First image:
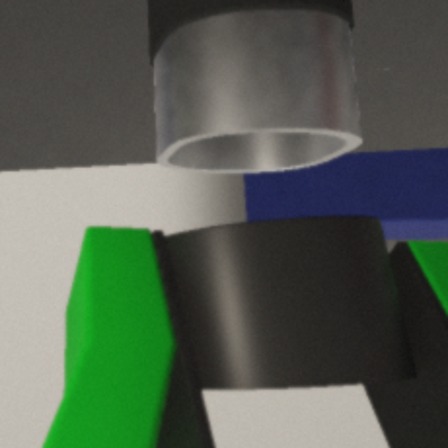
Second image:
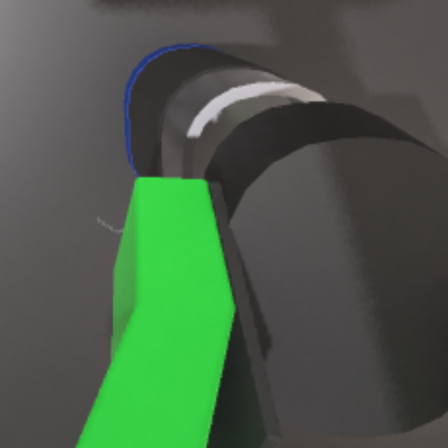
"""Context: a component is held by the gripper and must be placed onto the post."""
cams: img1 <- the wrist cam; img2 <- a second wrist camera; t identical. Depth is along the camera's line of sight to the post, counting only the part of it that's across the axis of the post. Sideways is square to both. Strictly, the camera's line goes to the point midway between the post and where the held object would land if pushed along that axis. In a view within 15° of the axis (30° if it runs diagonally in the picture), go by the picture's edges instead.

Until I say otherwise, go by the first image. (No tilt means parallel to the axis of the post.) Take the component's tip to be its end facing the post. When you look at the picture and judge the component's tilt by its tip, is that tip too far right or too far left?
The tip is too far left.
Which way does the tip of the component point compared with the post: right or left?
Left
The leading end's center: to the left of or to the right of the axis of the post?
Left
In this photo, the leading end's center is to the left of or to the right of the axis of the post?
Left
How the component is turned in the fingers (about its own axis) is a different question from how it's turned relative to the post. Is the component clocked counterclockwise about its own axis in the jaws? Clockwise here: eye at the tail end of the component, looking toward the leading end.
Yes
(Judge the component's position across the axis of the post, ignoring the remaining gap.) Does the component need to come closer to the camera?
No.
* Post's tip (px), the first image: (251, 153)
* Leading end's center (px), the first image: (249, 237)
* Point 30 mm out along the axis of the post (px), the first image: (264, 347)
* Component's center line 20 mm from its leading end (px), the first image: (274, 374)
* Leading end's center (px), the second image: (310, 230)
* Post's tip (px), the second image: (267, 188)
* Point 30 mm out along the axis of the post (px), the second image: (343, 252)
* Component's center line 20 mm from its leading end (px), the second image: (356, 290)
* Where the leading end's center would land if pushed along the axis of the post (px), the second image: (279, 203)
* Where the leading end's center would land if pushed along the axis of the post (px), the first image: (243, 150)
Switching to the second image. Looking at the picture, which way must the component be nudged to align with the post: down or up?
Up
